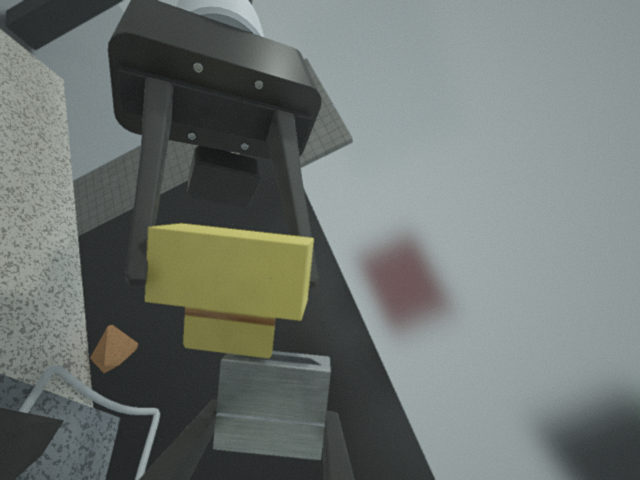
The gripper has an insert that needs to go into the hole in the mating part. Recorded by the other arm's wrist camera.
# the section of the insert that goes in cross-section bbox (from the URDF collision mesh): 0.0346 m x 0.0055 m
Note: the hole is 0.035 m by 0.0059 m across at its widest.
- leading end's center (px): x=229, y=349
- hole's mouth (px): x=278, y=357
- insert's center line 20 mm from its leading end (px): x=233, y=300
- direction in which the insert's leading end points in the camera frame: [-0.11, 0.99, 0.11]
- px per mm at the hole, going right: 2.5
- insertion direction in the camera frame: [-0.10, 0.99, 0.06]
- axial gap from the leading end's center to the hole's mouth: 0.20 cm
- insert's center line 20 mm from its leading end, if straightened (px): x=233, y=299
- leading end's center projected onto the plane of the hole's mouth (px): x=228, y=354
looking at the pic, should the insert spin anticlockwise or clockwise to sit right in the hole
anticlockwise
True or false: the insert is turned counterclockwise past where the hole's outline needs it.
False
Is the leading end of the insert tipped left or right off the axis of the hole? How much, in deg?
0 degrees
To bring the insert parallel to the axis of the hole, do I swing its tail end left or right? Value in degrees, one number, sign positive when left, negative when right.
0
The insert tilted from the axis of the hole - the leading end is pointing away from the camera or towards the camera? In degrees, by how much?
3 degrees away
